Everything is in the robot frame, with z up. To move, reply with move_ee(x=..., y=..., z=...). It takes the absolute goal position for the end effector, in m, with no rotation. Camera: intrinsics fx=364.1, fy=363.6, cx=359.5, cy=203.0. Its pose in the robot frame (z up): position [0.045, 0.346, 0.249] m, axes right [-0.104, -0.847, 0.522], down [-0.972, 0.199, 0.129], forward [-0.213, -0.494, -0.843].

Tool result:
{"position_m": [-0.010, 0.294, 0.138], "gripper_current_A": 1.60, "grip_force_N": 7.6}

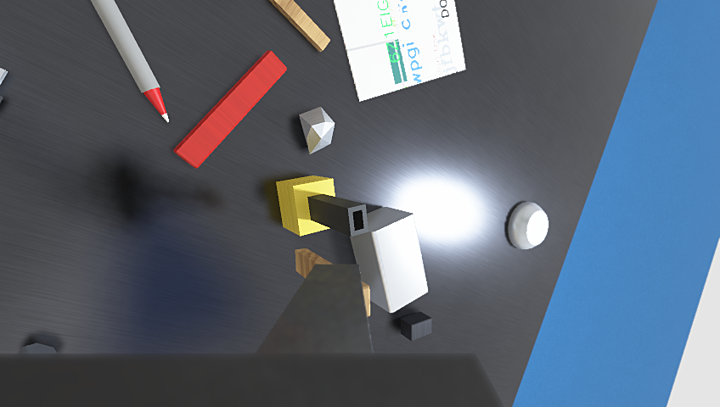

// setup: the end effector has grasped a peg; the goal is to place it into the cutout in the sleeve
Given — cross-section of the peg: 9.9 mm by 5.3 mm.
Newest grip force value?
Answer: 7.6 N

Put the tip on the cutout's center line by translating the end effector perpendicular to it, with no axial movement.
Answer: move_ee(x=-0.003, y=0.255, z=0.138)

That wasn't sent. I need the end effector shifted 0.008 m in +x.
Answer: move_ee(x=-0.002, y=0.294, z=0.138)
